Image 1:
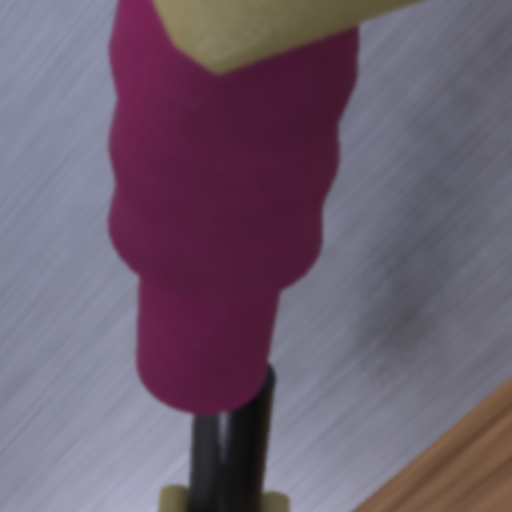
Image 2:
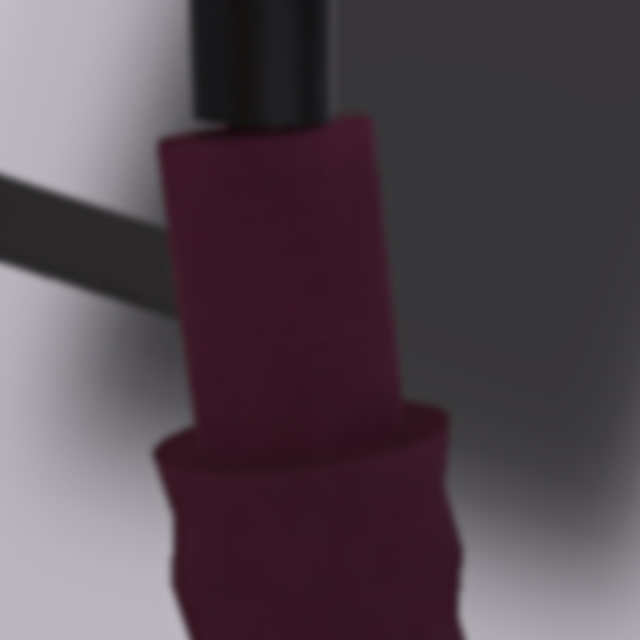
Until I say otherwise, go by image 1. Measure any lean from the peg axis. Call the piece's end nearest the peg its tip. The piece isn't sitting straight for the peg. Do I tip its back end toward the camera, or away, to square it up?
Away
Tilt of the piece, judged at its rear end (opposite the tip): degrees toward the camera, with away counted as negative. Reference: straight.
6.8°
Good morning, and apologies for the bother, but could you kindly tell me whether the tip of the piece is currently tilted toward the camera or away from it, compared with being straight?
Away
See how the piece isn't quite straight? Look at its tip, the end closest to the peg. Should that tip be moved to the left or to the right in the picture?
Right
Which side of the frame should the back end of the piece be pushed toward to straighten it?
Left
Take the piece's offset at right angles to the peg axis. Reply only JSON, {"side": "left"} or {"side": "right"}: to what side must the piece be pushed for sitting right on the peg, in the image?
{"side": "right"}
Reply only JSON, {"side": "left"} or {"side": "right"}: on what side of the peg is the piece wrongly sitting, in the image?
{"side": "left"}
